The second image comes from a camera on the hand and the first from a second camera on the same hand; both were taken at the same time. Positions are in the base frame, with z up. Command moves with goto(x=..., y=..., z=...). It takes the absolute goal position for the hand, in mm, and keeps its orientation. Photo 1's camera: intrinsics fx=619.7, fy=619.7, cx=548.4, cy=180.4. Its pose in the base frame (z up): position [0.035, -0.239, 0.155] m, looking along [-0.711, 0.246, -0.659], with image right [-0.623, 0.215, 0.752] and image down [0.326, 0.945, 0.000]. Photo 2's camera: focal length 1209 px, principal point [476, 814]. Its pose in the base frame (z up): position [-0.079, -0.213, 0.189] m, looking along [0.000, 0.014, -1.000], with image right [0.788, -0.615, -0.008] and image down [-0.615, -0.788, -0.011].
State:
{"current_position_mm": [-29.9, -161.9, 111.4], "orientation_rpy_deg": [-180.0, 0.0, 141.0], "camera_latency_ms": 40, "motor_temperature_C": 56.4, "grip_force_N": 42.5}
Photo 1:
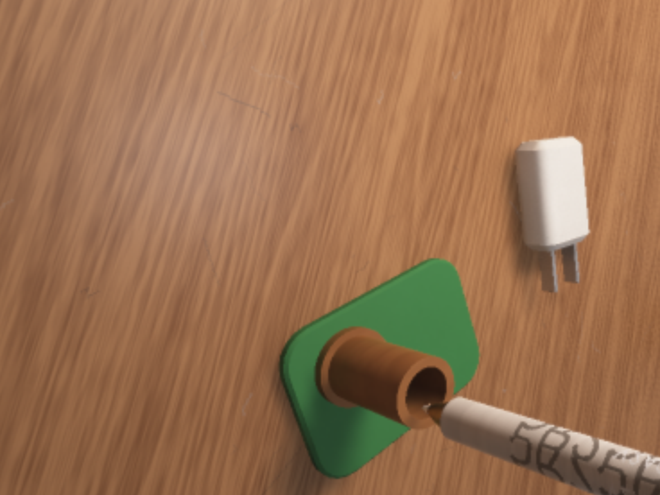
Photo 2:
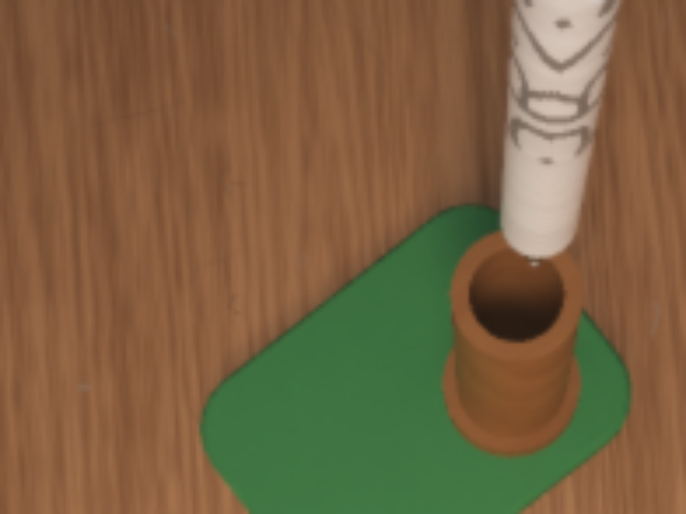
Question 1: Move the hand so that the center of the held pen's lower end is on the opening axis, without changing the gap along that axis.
goto(x=-33.3, y=-162.9, z=111.4)

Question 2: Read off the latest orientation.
[-180.0, 0.0, 141.0]
